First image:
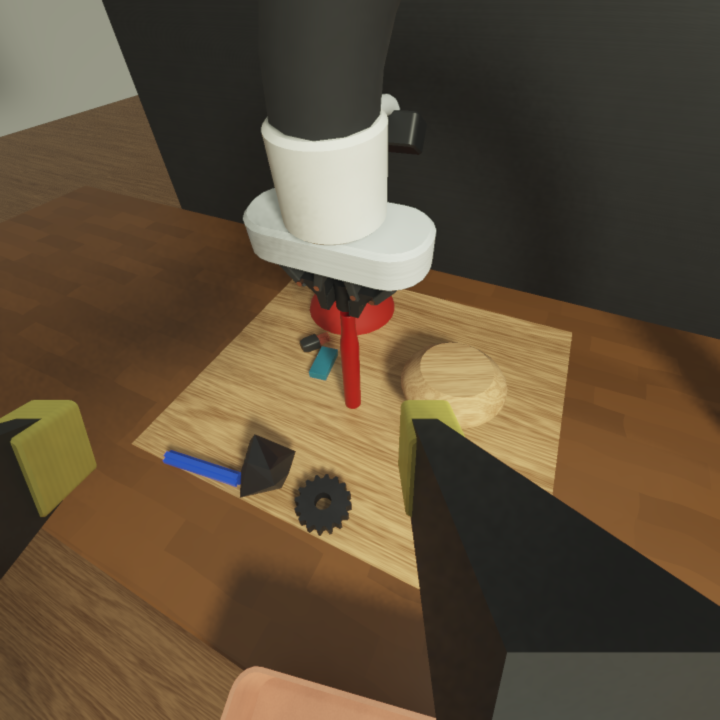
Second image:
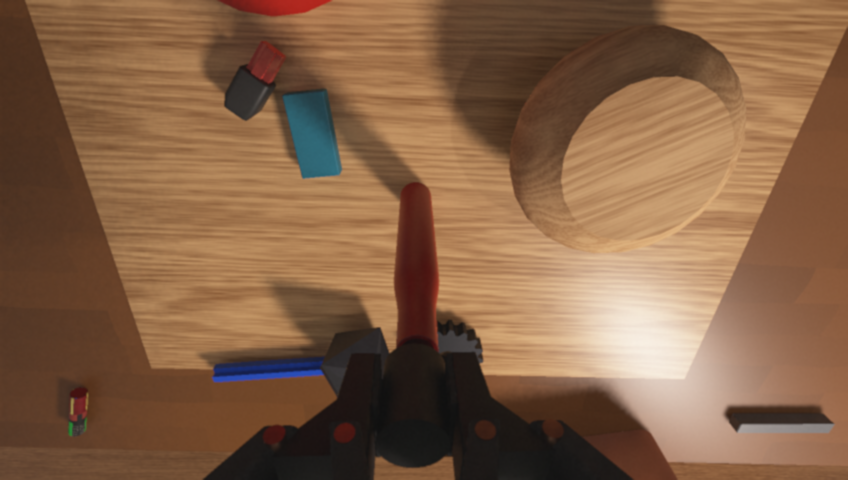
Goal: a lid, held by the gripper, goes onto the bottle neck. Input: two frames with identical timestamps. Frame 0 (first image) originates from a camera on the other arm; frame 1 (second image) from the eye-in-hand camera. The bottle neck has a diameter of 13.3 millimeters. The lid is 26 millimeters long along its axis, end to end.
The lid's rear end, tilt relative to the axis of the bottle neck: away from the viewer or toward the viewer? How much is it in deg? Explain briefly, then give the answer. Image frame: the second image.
If it were straight, the lid would be seen about 45° from end-on
It's seen about 44° from end-on
Its rear end leans 45 - 44 = 1° toward the viewer, so its leading end points away from the viewer
Answer: 1° toward

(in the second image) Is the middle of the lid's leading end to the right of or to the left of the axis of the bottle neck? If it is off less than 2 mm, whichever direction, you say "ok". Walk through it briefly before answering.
Leading end at (414, 366), bottle neck at (417, 352)
Gap along the axis ≈ 6.7 mm
Pushed straight on, it lands at (414, 350)
Its miss has a component of 2.4 px to the left
Scale that way ≈ 3.25 px/mm
Offset = 2.4 / 3.25 = 0.7 mm
Answer: ok
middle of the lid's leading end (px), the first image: (346, 305)
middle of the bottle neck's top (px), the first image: (347, 312)
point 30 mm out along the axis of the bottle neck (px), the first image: (345, 283)
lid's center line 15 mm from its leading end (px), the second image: (413, 408)
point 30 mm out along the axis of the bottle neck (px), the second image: (417, 438)
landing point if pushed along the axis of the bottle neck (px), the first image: (347, 311)
